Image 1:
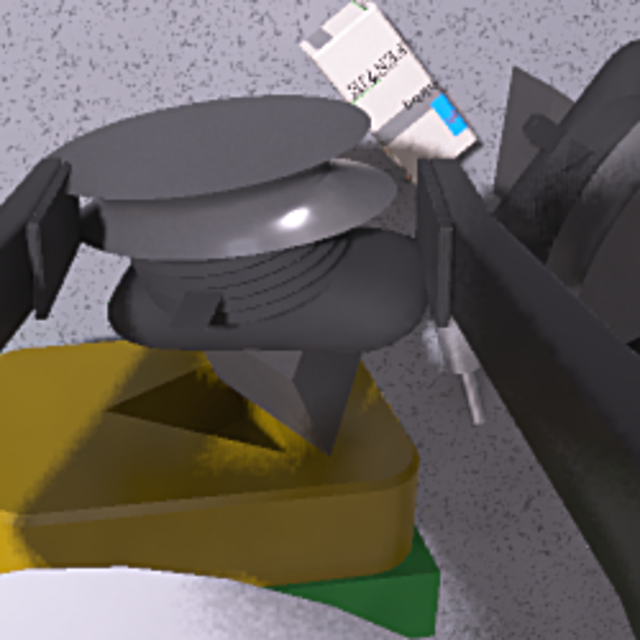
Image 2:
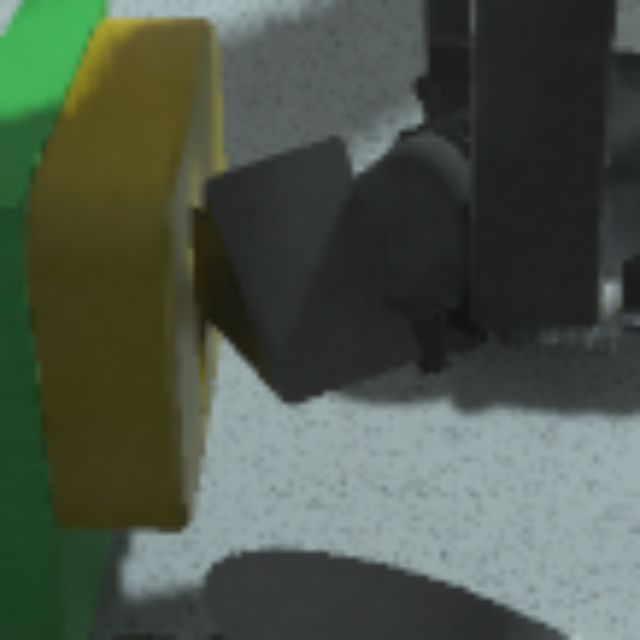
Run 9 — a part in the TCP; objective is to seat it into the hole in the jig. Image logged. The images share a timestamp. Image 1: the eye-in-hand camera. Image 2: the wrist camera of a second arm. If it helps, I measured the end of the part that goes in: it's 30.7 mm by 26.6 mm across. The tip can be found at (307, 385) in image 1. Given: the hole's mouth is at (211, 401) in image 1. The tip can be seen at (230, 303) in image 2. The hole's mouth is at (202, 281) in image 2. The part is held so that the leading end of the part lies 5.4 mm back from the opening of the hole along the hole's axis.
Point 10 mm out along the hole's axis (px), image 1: (212, 352)
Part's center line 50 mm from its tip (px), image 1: (202, 168)
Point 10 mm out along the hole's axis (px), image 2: (273, 282)
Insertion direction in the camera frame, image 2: [-0.99, -0.03, 0.17]
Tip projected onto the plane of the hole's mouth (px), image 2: (189, 303)
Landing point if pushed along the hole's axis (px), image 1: (306, 411)

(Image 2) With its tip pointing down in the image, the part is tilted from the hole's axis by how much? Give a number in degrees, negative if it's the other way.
19

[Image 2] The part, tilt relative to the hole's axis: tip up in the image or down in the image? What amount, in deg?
Down, 19°

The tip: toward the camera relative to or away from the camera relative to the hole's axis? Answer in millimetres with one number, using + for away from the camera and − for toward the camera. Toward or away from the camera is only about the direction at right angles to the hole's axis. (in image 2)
-16.8

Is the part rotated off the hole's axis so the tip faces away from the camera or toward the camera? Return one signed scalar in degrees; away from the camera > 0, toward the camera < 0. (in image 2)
-18

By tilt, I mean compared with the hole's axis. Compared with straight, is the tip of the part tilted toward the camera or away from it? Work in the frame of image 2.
The tip is tilted 18° toward the camera.

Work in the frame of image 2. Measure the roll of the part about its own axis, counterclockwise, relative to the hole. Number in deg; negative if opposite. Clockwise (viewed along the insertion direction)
-35

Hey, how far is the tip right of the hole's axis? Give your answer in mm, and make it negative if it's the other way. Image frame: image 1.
17.0

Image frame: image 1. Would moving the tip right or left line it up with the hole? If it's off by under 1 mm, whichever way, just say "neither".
Left
